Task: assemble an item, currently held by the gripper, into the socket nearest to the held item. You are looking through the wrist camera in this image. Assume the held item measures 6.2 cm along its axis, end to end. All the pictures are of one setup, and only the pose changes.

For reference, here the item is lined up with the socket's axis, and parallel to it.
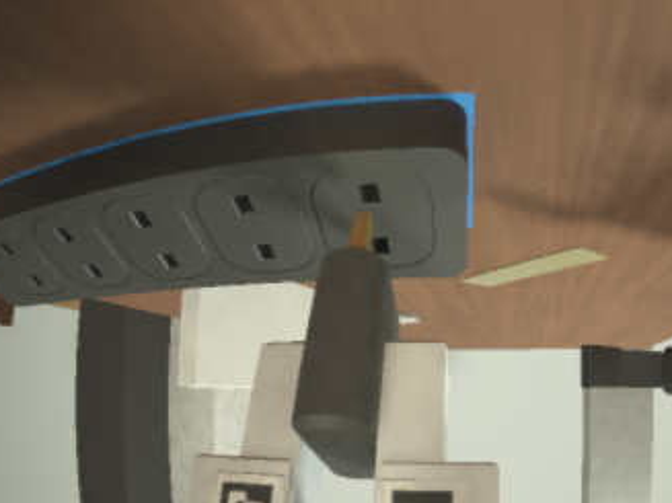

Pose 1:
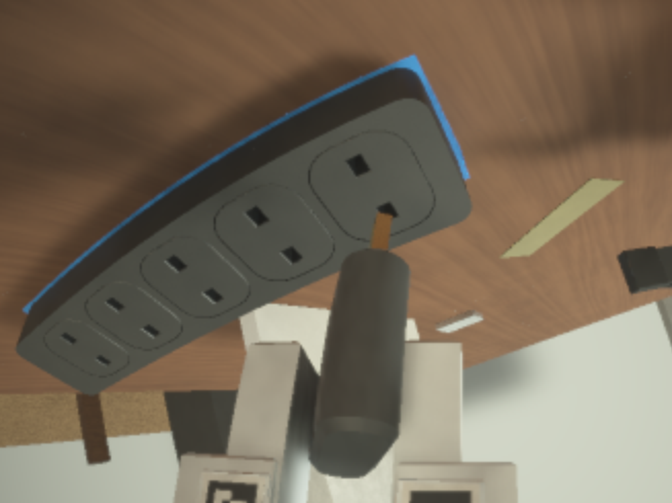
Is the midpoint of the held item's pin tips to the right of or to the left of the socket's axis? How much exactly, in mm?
Left, 1.5 mm
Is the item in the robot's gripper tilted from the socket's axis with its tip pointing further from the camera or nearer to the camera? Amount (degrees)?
Nearer, 5°
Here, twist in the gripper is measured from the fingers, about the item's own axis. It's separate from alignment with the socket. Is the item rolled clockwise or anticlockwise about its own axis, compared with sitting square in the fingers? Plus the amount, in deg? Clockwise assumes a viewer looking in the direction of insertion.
Clockwise, 21°
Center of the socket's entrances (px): x=373, y=190
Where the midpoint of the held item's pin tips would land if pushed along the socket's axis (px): x=368, y=187
